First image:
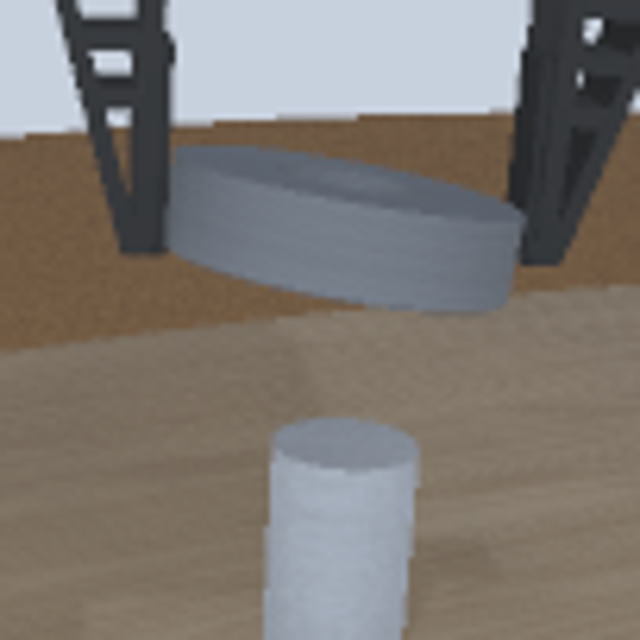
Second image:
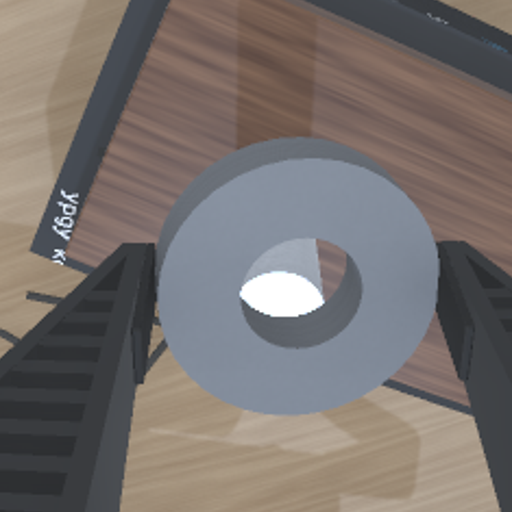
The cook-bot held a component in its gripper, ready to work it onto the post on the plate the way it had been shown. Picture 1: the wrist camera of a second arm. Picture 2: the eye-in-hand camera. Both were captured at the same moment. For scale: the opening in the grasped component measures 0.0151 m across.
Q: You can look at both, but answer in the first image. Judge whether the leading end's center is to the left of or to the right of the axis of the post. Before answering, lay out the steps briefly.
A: Leading end at [333, 267], post at [345, 443]
Gap along the axis ≈ 13.0 mm
Pushed straight on, it lands at [325, 391]
Its miss has a component of 23.2 px left
Scale that way ≈ 10.19 px/mm
Offset = 23.2 / 10.19 = 2.3 mm
Answer: Left

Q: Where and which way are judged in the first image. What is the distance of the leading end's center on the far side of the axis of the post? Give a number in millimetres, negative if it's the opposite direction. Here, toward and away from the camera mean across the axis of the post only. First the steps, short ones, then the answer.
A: The first image: leading end at [333, 267], post at [345, 443]
The second image: leading end at [289, 265], post at [278, 312]
Let g be the gap along the axis, d the offset away from the first image's camera, and s the offset to the right in the first image
s ≈ -2.3 mm
In the first image it looks 17.4 mm out along the axis: 0.94 g + 0.35 d = 17.4
In the second image it looks -6.1 mm out along the axis: 0.51 g - 0.83 d + 0.23 s = -6.1
Solving: g = 13.0 mm, d = 14.7 mm
Answer: 14.7

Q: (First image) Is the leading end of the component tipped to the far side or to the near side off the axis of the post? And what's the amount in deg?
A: 5° to the near side

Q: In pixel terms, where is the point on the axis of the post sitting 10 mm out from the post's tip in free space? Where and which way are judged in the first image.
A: [352, 341]

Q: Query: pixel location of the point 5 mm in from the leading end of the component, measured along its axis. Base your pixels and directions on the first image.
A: [343, 218]

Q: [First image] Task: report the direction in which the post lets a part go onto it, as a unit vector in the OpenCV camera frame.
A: [-0.07, 0.86, 0.50]

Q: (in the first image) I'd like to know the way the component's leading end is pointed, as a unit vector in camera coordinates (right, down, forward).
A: [-0.18, 0.89, 0.42]

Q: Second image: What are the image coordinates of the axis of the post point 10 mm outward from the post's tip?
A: [280, 348]

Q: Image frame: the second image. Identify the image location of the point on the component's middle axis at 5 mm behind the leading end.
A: [296, 281]

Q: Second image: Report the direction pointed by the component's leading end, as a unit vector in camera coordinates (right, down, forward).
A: [-0.13, -0.26, 0.96]

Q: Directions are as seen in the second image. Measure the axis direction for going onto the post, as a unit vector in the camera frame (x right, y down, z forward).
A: [0.01, -0.32, 0.95]

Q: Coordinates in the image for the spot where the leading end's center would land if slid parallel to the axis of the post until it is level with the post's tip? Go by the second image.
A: [286, 222]

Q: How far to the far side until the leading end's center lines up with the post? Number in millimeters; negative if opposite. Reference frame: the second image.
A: 14.8

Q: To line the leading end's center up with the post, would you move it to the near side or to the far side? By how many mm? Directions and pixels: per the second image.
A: 14.8 mm to the far side
